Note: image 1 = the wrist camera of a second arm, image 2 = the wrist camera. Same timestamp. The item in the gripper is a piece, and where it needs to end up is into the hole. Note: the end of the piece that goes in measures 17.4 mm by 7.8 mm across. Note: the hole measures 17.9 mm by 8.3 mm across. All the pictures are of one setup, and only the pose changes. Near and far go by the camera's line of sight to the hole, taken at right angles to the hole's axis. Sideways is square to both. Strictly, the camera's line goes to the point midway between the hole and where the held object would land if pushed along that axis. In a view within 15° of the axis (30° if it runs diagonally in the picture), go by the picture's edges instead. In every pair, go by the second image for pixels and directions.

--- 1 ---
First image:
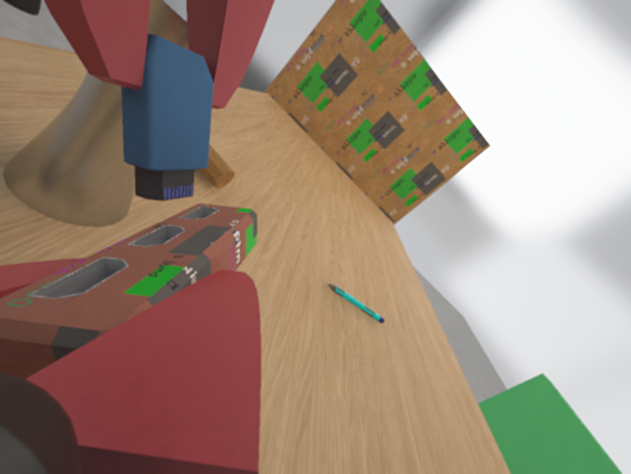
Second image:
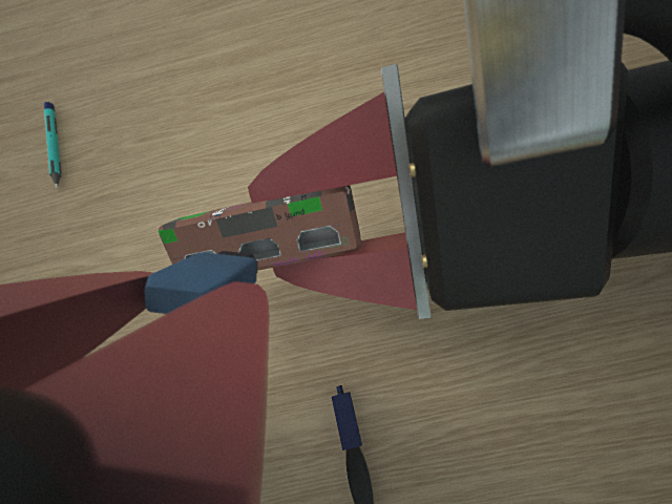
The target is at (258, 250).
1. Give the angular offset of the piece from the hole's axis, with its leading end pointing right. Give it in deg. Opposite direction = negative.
2.5

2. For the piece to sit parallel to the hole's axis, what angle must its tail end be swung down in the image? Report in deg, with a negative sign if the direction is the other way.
5.9

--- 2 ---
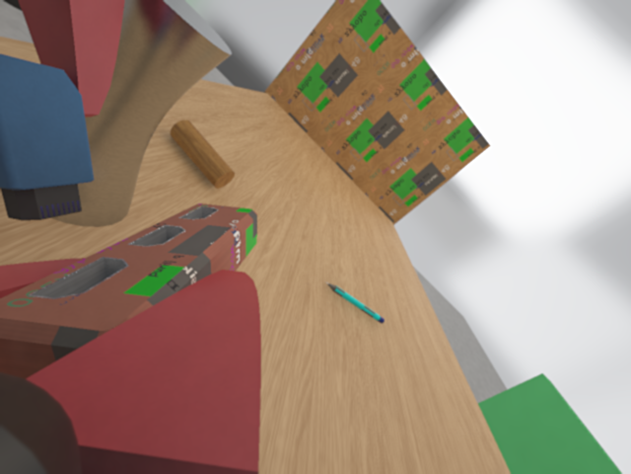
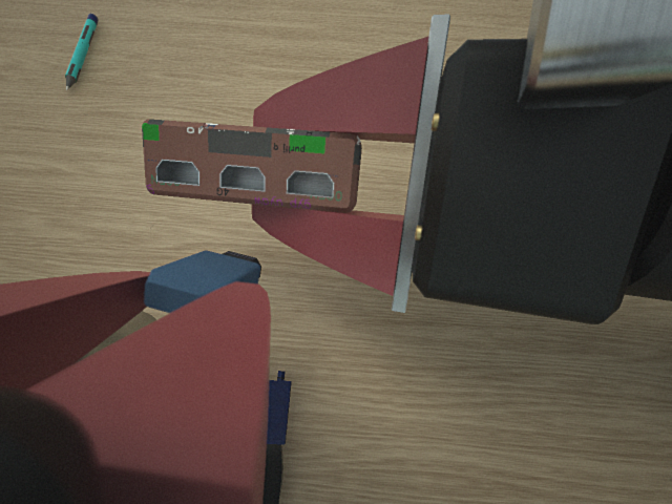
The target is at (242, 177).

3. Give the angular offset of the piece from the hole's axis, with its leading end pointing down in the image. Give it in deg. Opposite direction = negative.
1.4

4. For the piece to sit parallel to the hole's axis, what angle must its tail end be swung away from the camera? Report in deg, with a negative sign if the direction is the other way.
-1.6

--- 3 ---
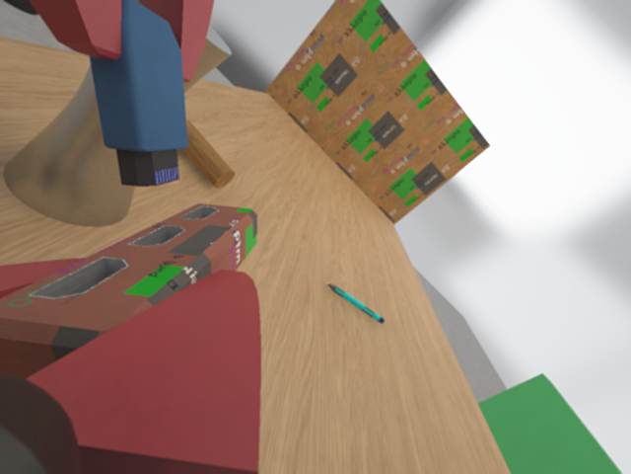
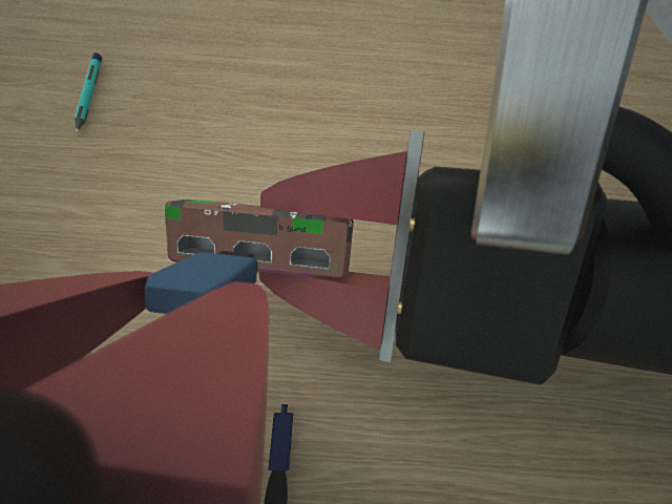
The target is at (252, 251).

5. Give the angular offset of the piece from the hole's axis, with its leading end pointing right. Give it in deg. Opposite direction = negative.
0.0

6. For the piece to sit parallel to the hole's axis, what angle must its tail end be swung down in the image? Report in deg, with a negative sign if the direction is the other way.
0.0

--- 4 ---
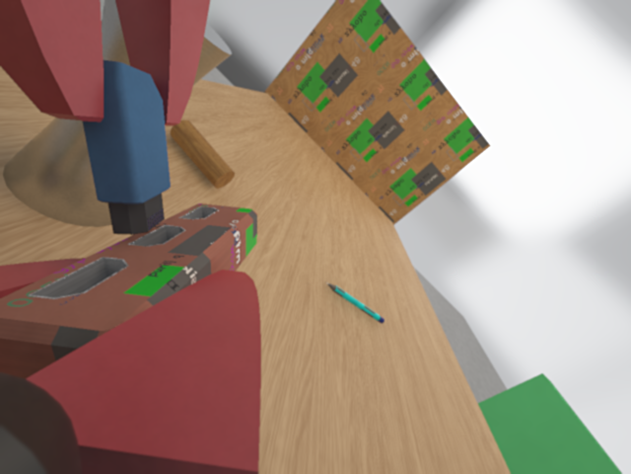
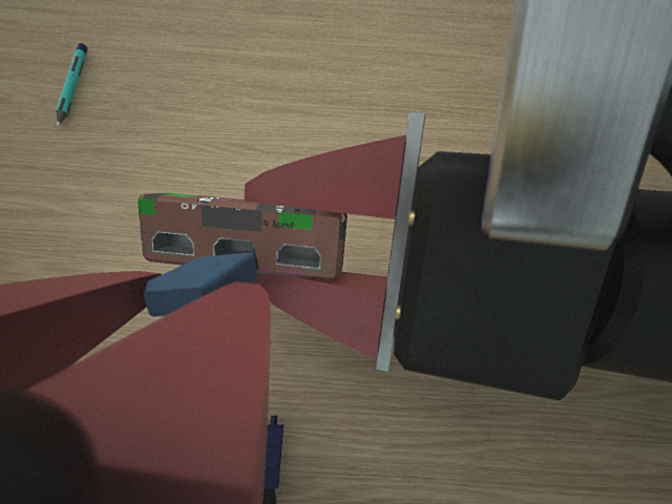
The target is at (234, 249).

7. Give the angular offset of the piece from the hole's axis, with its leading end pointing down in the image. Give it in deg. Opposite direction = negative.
0.0

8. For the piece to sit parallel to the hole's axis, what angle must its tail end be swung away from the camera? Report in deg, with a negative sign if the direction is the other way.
0.0
